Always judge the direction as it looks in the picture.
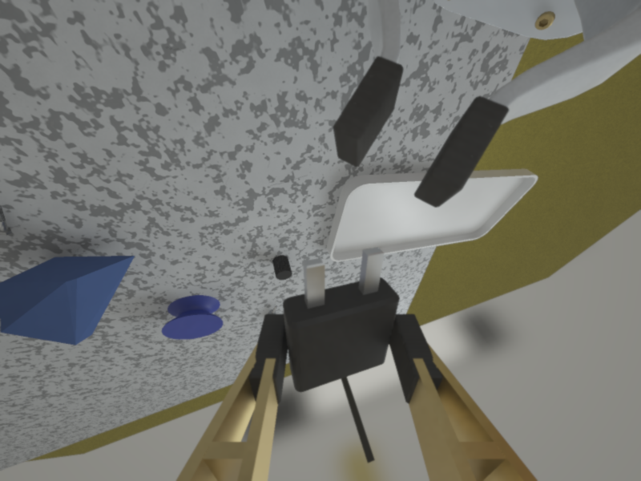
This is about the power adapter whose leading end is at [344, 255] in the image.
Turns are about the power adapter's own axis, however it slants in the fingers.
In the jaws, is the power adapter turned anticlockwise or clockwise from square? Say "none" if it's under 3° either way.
anticlockwise
